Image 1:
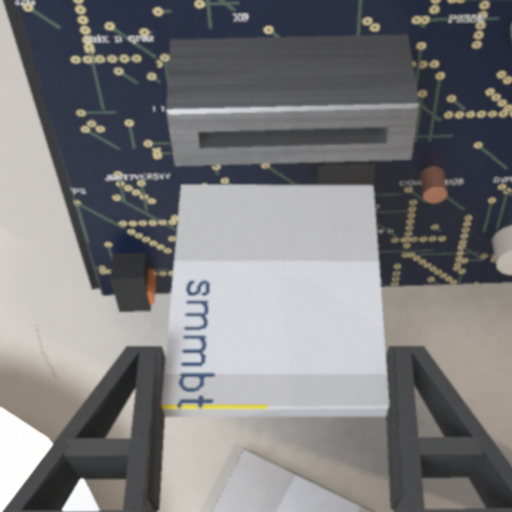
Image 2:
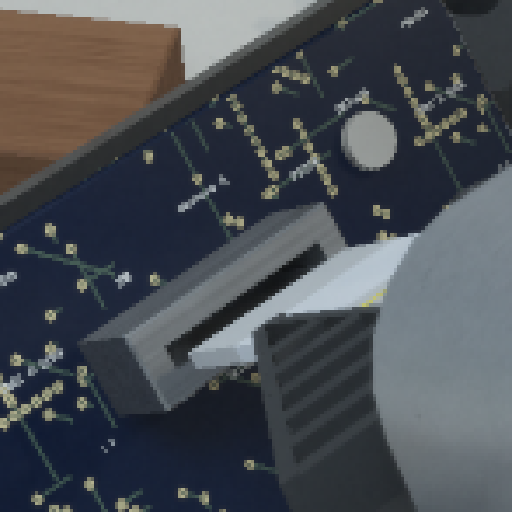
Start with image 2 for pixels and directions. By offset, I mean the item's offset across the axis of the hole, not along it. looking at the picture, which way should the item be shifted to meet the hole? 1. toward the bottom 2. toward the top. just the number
2
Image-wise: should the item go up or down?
Up
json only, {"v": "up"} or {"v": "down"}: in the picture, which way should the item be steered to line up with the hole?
{"v": "up"}
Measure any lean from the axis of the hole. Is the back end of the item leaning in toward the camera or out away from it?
toward
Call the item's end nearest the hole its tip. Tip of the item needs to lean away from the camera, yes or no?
No
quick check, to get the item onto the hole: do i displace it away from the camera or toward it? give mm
away from the camera, 2 mm
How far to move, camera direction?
2 mm away from the camera.
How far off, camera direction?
2 mm too close to the camera.
